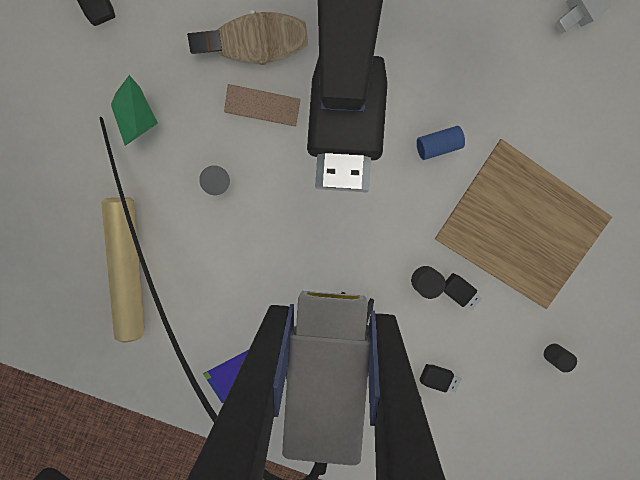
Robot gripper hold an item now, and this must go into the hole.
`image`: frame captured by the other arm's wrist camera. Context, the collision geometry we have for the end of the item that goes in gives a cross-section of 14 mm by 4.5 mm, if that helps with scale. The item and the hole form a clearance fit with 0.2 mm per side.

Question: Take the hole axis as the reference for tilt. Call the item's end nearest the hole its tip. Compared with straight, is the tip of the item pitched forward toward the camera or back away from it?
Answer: The tip is pitched forward toward the camera.
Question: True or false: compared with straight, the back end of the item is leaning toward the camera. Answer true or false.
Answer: false
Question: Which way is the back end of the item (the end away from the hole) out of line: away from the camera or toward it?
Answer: Away from the camera
